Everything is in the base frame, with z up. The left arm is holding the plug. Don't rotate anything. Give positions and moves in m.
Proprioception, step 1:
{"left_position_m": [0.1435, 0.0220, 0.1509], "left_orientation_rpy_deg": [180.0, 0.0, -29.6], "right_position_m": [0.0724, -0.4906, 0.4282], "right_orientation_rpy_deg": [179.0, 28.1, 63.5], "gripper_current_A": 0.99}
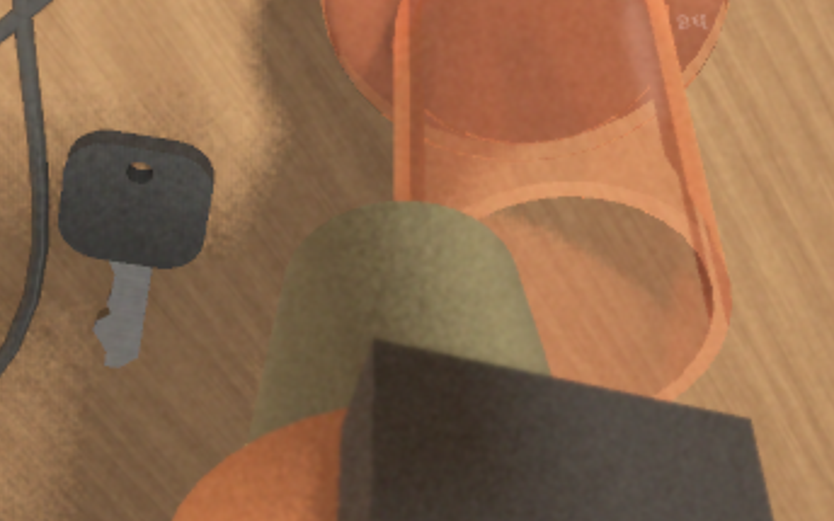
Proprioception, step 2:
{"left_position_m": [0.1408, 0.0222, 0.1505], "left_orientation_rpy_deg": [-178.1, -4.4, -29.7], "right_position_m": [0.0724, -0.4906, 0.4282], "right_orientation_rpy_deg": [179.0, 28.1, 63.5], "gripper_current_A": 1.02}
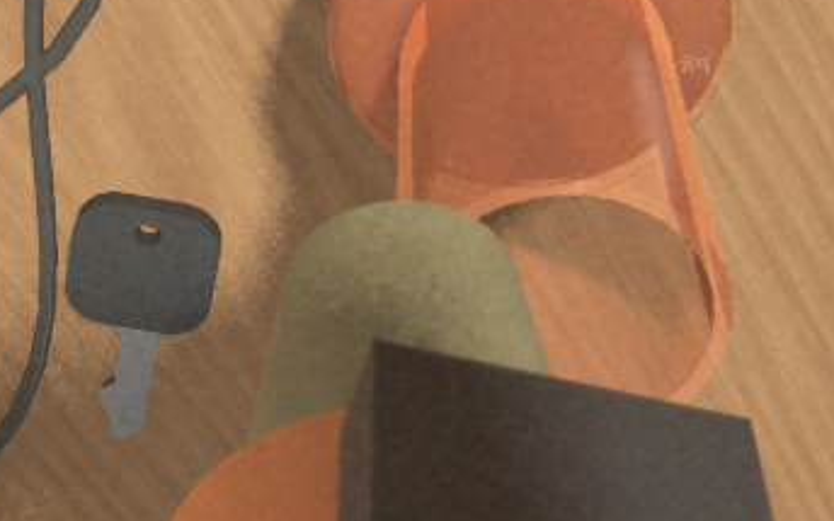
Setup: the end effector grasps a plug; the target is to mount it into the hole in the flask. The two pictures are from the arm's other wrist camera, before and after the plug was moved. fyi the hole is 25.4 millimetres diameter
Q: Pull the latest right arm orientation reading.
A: [179.0, 28.1, 63.5]
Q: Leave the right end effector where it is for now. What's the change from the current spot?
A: [0.0000, 0.0000, 0.0000]
